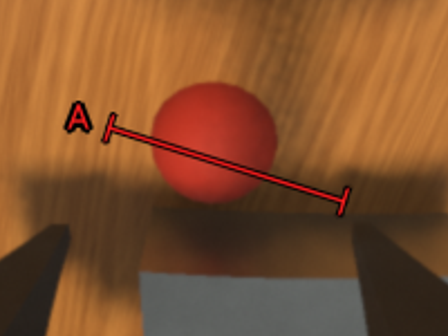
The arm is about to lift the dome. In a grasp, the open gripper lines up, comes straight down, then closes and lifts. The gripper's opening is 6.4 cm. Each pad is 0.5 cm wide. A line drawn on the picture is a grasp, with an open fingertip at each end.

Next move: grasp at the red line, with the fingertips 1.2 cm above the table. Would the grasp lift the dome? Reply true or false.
false
